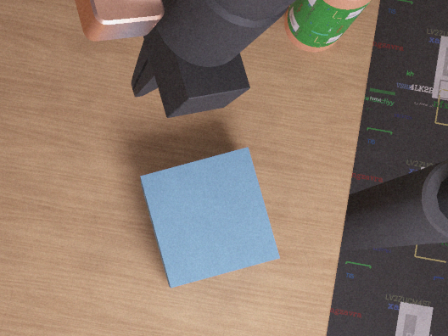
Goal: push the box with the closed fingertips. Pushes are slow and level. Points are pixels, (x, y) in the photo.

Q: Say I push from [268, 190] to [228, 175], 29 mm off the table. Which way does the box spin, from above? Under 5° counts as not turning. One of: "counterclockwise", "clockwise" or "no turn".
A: counterclockwise
